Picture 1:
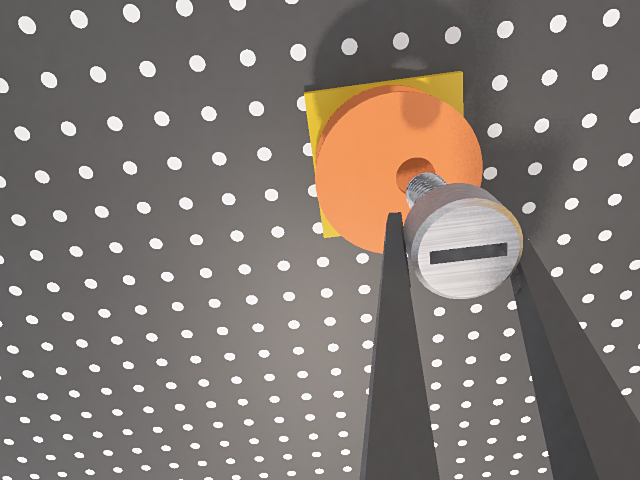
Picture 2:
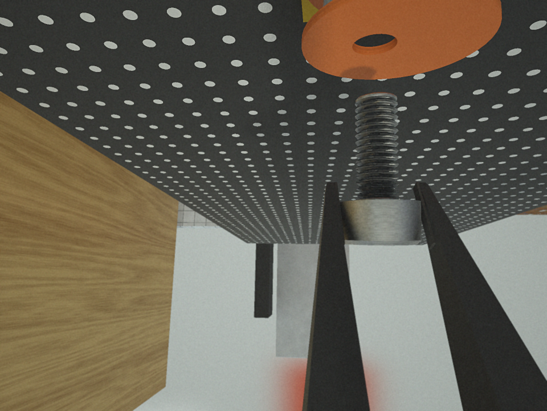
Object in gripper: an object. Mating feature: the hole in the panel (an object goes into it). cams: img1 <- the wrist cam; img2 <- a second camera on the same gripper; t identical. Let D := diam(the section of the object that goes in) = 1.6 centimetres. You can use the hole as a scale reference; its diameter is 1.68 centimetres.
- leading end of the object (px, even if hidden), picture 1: [425, 191]
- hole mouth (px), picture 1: [415, 177]
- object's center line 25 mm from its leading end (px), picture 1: [441, 214]
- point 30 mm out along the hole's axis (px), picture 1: [431, 199]
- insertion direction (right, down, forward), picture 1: [0.00, -0.40, 0.92]
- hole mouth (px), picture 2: [374, 44]
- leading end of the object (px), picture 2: [375, 98]
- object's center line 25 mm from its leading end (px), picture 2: [376, 163]
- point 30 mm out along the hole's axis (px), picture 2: [375, 121]
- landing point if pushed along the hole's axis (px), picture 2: [375, 45]
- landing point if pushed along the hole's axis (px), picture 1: [415, 176]
